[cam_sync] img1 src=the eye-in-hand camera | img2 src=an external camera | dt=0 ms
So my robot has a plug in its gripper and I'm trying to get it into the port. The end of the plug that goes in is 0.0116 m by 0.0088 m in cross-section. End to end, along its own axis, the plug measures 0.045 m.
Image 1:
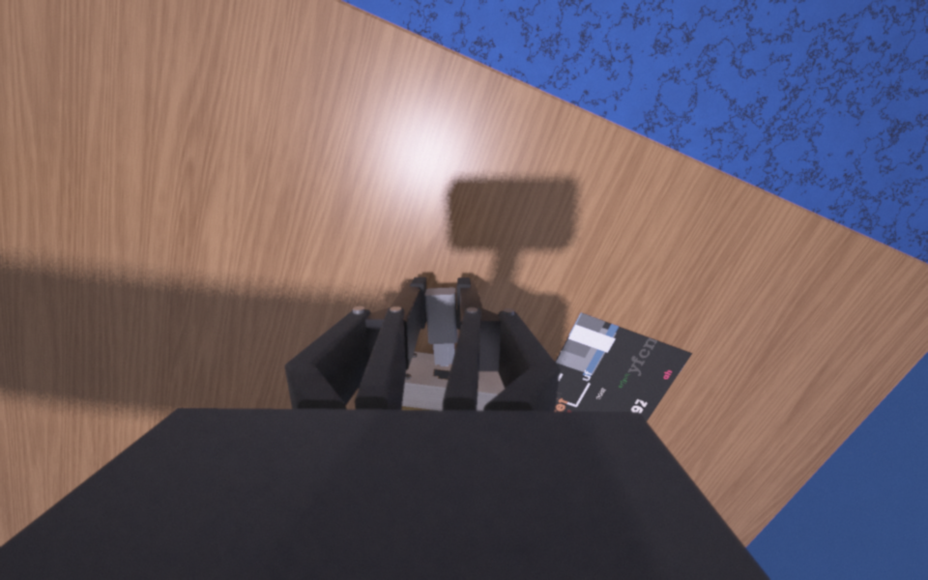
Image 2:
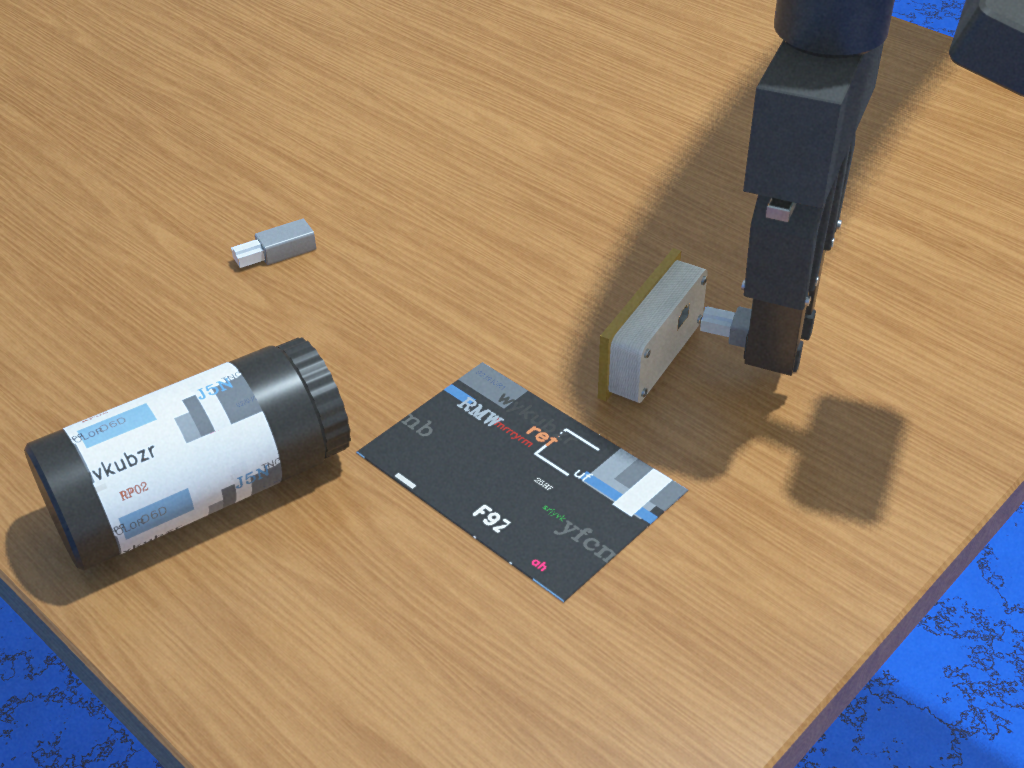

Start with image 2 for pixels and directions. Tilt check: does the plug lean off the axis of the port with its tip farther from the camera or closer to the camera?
Closer

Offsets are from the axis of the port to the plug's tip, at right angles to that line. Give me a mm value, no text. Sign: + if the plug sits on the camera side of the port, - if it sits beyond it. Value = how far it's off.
2

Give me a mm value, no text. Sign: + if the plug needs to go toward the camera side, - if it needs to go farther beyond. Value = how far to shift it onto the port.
-2

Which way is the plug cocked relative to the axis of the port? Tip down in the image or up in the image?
Down
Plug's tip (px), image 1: [444, 361]
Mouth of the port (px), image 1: [443, 373]
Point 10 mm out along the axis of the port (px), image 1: [445, 359]
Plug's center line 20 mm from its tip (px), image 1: [442, 331]
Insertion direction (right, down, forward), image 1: [-0.15, 0.94, 0.31]
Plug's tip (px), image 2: [703, 318]
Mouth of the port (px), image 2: [683, 317]
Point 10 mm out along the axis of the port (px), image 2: [701, 323]
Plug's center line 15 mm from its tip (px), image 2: [733, 325]
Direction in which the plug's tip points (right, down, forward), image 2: [-0.94, -0.23, 0.26]
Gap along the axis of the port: 10 mm
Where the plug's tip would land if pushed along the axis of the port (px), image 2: [684, 311]
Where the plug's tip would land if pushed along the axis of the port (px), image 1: [442, 376]
